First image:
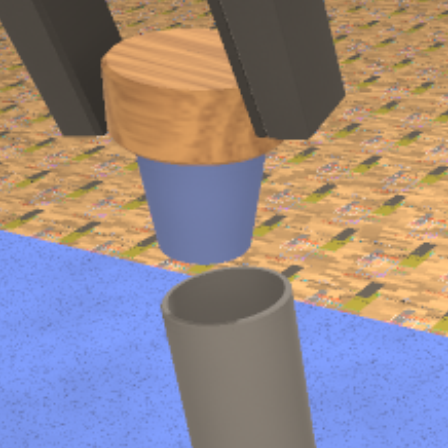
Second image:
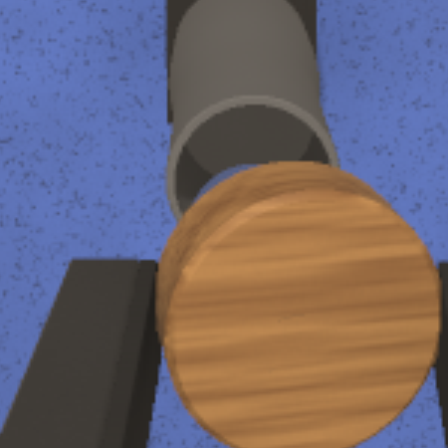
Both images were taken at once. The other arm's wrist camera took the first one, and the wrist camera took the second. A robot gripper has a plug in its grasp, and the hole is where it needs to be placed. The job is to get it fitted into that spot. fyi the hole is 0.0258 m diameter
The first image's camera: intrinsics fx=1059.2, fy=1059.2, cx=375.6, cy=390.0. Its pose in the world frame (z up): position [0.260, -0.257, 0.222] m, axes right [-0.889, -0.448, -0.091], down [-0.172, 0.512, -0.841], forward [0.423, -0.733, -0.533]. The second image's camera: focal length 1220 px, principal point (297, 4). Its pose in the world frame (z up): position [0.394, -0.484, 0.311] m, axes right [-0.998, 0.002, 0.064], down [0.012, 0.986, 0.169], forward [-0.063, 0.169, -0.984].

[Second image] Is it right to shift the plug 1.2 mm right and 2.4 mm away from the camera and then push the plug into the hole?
Not yet. That move goes the wrong way. Tilt the plug's rear end 9 deg left, pivoting on its tip. Move the plug 1.2 mm right and 2.4 mm toward the camera. Then push it straight in.
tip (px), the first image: (204, 241)
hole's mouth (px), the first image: (226, 294)
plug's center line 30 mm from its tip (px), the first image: (199, 103)
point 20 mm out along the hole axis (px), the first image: (210, 208)
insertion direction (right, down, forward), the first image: [0.09, 0.84, 0.53]
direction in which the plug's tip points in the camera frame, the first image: [-0.06, 0.80, 0.59]
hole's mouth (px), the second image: (253, 181)
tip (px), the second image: (249, 224)
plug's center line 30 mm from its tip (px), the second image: (293, 302)
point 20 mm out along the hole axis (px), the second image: (257, 223)
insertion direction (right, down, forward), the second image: [-0.06, -0.17, 0.98]
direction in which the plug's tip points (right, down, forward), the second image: [-0.23, -0.16, 0.96]
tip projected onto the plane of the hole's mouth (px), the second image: (247, 196)
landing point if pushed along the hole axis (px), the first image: (216, 298)

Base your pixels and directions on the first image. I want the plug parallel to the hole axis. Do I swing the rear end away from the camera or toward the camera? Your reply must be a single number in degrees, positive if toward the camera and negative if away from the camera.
-6

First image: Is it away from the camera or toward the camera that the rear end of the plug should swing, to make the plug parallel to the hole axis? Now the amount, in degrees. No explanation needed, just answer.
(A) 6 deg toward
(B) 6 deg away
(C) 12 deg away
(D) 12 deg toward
B
